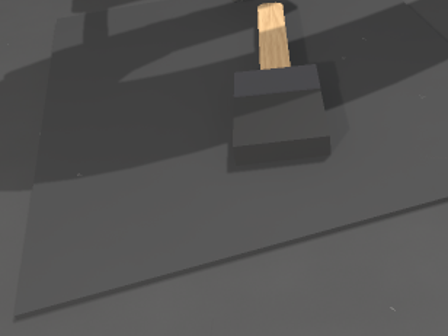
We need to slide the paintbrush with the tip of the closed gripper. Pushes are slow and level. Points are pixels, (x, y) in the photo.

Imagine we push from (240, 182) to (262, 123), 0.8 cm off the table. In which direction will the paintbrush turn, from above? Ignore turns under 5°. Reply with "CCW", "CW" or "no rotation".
no rotation
